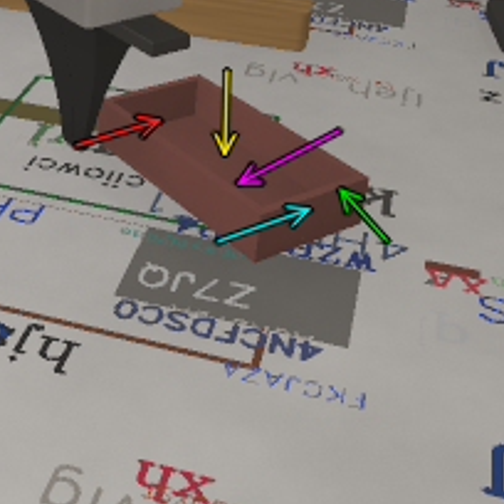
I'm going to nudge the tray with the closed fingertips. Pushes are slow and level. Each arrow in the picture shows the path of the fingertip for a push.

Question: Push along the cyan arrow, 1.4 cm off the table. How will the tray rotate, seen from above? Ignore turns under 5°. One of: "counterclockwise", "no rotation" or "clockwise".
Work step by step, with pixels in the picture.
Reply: The push goes from (217, 241) to (308, 209).
In the picture, it goes mostly right.
The center of mass is at (223, 165). Projected to the push's height, it's at (224, 151).
The push's line passes below the center of mass.
Pushing right, below the center of mass, turns it counterclockwise.
Answer: counterclockwise
